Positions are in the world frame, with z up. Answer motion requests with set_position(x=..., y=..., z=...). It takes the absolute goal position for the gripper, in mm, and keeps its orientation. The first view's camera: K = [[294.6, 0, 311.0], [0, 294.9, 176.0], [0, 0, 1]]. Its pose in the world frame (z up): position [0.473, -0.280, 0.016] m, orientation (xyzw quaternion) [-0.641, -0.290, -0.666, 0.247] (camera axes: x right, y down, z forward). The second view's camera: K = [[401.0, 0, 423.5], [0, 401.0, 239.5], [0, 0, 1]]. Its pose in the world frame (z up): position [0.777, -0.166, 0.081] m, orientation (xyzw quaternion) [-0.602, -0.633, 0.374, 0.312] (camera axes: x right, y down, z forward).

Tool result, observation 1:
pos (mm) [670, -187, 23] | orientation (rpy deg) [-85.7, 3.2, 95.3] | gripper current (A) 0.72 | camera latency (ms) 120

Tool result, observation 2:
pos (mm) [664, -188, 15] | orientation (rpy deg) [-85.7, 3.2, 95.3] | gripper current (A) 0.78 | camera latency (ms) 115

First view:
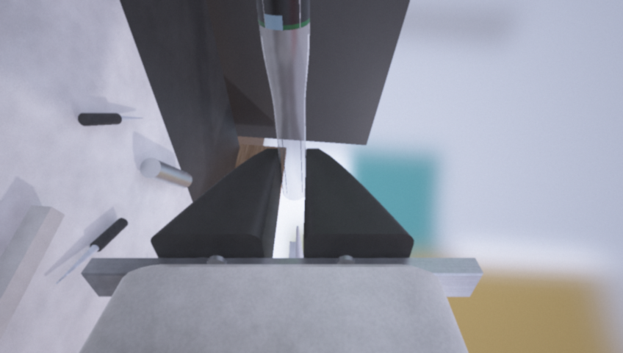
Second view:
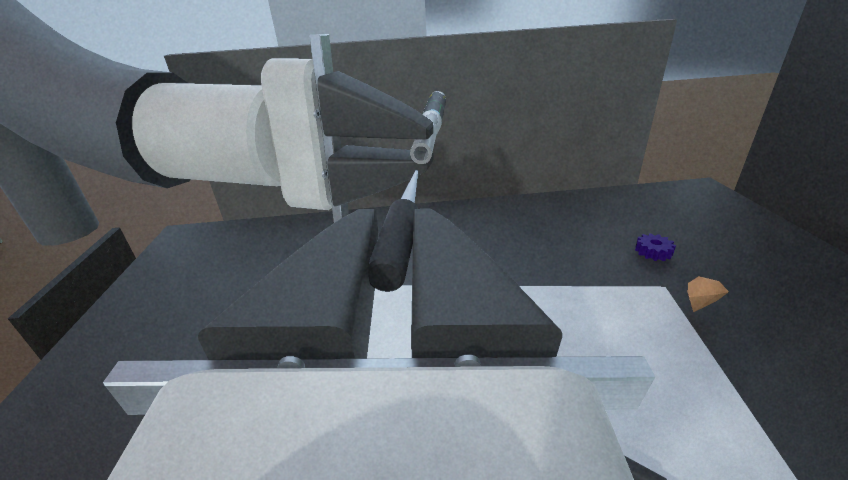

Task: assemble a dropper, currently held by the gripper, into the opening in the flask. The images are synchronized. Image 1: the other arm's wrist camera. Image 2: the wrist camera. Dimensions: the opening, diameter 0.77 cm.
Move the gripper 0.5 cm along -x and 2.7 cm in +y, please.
set_position(x=659, y=-161, z=15)
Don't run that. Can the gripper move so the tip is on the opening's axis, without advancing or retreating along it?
set_position(x=664, y=-189, z=15)
